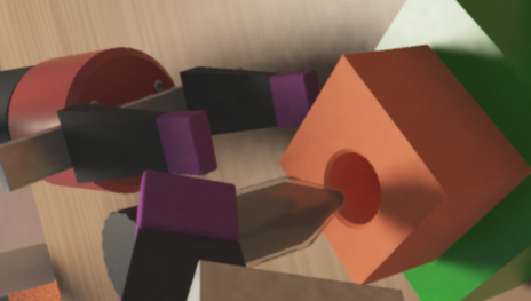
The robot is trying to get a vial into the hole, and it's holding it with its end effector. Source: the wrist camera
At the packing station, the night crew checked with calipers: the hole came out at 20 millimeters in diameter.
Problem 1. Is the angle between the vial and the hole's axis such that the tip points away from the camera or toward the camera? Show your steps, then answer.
Tip at (340, 197)
50 mm back along its center line: (184, 247)
If it were straight, that would be at (174, 240)
The difference has a component of 7.3 px toward the camera
At about 1.91 px/mm, that's 7.3 / 1.91 = 3.8 mm
Its back end leans asin(3.8 / 50) = 4° that way, so its tip points away from the camera
Answer: Away
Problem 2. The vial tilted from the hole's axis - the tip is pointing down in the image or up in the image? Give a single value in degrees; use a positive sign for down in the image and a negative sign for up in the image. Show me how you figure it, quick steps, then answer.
Tip at (340, 197)
50 mm back along its center line: (184, 247)
If it were straight, that would be at (174, 240)
The difference has a component of 8.5 px down in the image
At about 4.4 px/mm, that's 8.5 / 4.4 = 1.9 mm
Its back end leans asin(1.9 / 50) = 2° that way, so its tip points up in the image
Answer: -2
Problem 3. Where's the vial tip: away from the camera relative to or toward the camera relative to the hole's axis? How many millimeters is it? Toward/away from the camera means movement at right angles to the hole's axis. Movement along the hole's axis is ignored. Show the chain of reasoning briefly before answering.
Tip at (340, 197), hole at (351, 189)
Gap along the axis ≈ 4.7 mm
Pushed straight in, it lands at (353, 194)
Its miss has a component of 1.2 px toward the camera
Scale that way ≈ 2.55 px/mm
Offset = 1.2 / 2.55 = 0.5 mm
Answer: Toward, 0.5 mm
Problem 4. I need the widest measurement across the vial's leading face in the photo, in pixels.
18 px
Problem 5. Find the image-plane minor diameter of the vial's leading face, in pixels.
13 px
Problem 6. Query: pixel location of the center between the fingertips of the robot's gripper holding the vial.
(173, 241)
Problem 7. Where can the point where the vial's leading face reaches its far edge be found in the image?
(334, 199)
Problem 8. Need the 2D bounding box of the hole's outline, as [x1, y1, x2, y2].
[326, 152, 378, 225]
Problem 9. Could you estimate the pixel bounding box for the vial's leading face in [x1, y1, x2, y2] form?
[333, 189, 346, 206]
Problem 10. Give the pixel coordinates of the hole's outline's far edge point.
(327, 195)
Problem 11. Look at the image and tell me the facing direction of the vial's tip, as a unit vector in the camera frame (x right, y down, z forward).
[0.82, -0.26, 0.51]
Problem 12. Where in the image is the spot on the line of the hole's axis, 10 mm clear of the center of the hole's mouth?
(322, 196)
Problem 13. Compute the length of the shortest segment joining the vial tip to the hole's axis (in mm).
1.5 mm
